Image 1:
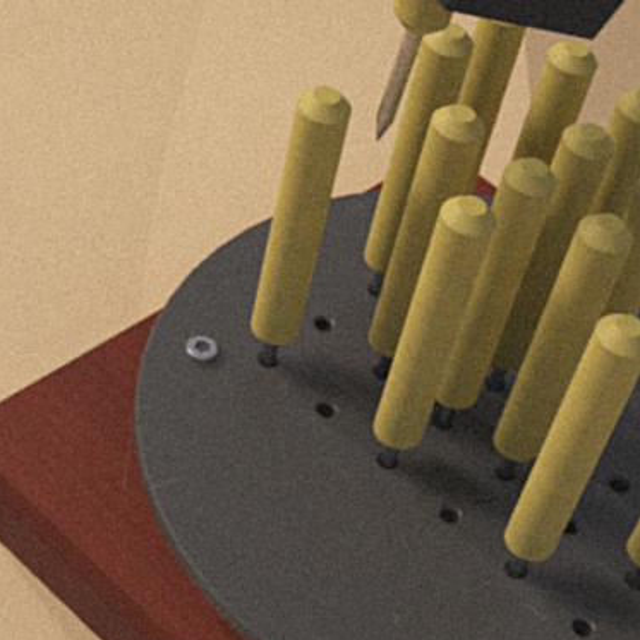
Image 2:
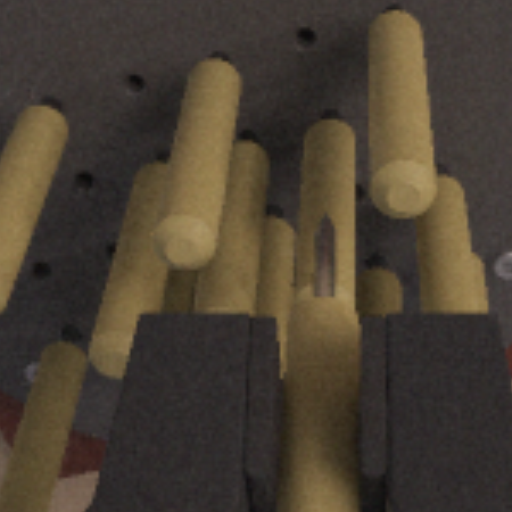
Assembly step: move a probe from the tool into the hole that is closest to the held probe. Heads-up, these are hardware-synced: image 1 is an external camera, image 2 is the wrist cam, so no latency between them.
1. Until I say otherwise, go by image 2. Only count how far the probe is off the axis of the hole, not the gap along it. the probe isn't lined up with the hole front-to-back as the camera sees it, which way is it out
forward, toward the camera

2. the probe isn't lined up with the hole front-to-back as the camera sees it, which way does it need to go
back, away from the camera

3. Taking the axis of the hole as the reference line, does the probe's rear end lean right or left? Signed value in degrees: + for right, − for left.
0

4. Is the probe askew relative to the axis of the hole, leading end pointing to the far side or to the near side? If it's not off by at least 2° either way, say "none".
Near side

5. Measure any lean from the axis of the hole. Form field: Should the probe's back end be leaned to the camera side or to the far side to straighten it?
The back end should be leaned 5° to the camera side.
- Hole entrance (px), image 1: (326, 409)
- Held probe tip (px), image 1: (377, 140)
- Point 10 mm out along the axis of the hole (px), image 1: (340, 358)
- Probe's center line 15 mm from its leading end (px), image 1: (415, 29)
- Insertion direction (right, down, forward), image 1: [-0.19, 0.61, 0.77]
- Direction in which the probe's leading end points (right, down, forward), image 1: [-0.26, 0.63, 0.73]
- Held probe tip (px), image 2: (326, 214)
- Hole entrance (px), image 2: (305, 39)
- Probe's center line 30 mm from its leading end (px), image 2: (320, 425)
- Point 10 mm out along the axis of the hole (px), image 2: (302, 73)
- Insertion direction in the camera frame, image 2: [0.00, -0.60, 0.80]
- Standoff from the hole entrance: 43.7 mm
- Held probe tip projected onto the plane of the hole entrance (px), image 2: (332, 36)
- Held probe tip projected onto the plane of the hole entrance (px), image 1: (311, 392)
